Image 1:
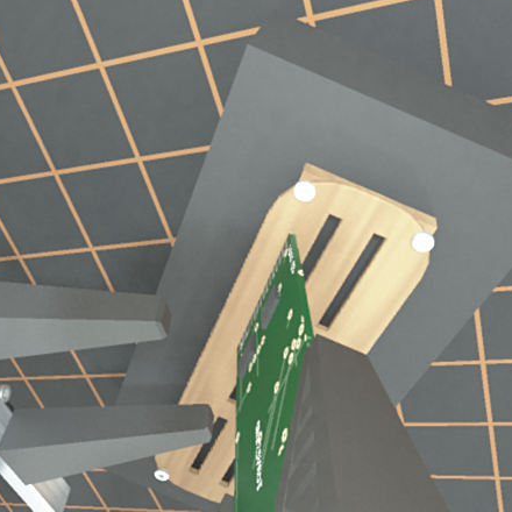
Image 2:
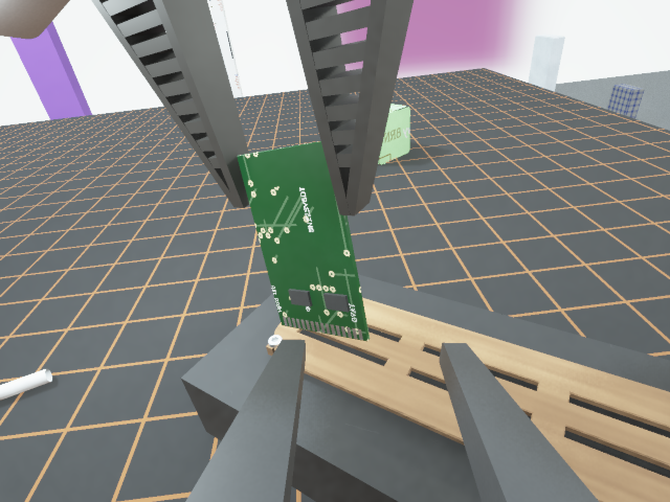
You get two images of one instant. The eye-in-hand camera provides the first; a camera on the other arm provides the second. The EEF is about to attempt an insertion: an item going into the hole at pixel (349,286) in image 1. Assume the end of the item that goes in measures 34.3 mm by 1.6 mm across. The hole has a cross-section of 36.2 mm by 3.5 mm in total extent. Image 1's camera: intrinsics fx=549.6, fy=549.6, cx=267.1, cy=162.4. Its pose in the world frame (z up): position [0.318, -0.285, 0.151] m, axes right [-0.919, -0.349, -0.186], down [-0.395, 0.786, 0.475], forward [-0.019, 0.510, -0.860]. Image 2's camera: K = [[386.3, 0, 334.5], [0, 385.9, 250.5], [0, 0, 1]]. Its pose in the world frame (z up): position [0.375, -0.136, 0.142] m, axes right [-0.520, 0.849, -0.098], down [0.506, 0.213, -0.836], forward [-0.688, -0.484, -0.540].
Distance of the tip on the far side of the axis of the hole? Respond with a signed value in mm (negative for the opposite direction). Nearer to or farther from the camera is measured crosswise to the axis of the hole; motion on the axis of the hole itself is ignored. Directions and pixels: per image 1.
-5.2
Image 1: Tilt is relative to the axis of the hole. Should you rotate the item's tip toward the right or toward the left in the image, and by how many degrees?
Toward the right, 11.9°
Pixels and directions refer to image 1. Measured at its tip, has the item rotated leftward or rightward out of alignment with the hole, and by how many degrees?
Leftward, 11.9°
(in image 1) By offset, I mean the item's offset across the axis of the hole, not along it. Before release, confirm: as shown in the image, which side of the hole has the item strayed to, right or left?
Left
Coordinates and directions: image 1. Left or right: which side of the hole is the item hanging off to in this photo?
left
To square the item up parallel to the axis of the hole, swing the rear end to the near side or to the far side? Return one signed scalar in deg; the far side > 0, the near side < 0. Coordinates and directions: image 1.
9.3
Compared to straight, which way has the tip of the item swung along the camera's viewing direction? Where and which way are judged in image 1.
Away from the camera
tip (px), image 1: [265, 292]
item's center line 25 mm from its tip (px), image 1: [269, 367]
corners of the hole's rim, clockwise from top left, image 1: [374, 233], [387, 239], [327, 332], [315, 327]
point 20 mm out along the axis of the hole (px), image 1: [343, 344]
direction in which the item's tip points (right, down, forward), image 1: [-0.04, -0.36, 0.93]
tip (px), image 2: [322, 331]
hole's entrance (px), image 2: [356, 323]
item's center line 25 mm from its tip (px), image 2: [306, 260]
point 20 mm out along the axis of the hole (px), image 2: [352, 281]
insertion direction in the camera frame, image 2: [0.10, 0.84, 0.54]
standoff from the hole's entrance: 14.1 mm
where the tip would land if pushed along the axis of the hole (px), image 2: [327, 361]
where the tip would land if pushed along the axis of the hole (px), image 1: [275, 255]
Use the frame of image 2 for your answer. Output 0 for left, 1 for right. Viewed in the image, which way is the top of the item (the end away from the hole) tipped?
0
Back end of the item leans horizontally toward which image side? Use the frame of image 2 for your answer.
Left
